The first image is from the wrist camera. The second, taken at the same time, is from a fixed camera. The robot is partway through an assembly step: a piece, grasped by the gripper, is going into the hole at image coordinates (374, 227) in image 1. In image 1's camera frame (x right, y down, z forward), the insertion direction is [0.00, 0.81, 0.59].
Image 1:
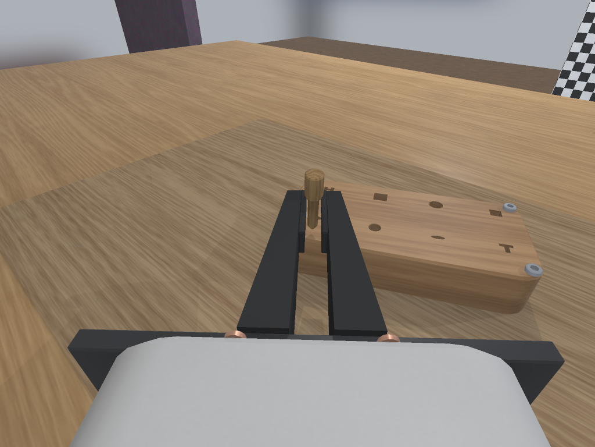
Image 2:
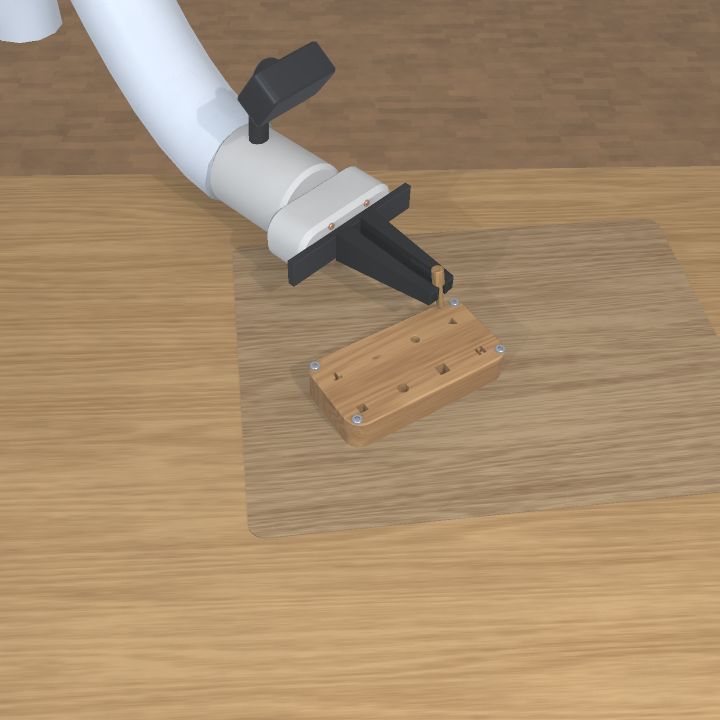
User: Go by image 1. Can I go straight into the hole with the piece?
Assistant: Not yet. Tilt the piece's upper end 2.3 deg left and 9.9 deg away from the camera, pivoting on its bottom. Move the piece 29.7 mm right and 8.3 mm away from the camera. Then push it straight in.
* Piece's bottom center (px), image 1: [312, 228]
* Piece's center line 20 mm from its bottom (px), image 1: [313, 196]
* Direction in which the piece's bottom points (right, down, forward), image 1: [-0.01, 0.69, 0.72]
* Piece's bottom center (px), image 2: [440, 308]
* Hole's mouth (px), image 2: [415, 339]
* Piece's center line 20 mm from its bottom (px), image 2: [438, 284]
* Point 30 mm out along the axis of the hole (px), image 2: [418, 305]
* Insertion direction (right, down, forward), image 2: [-0.03, 0.66, 0.75]
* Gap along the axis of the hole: 2.3 mm
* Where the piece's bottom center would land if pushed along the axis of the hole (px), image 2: [440, 310]
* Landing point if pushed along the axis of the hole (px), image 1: [312, 232]
